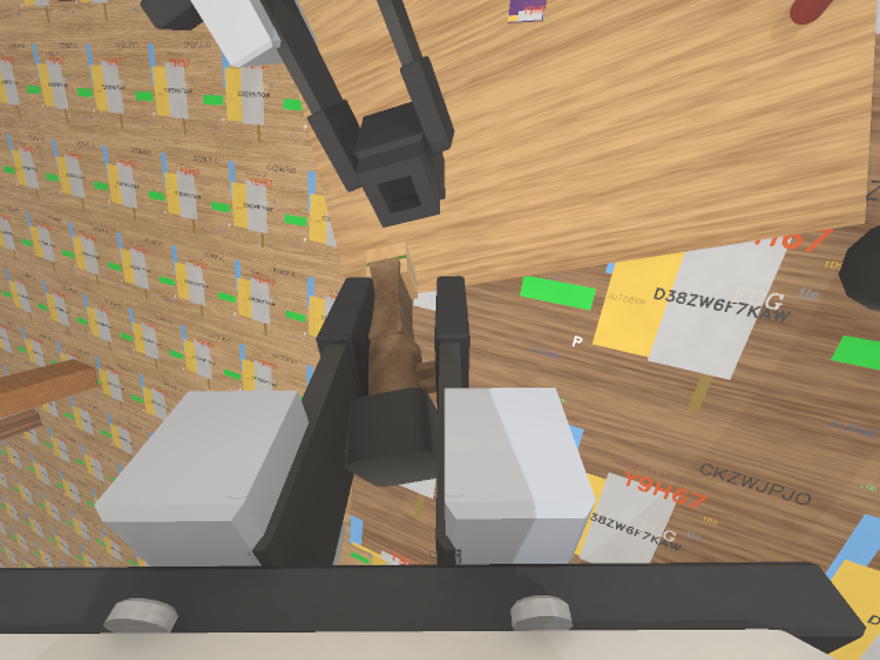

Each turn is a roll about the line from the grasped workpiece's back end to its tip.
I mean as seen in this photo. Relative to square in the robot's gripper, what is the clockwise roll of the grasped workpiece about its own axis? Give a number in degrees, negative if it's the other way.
-10
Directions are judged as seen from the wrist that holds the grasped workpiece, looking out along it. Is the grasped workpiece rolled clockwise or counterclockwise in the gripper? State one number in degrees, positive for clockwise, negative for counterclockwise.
-10
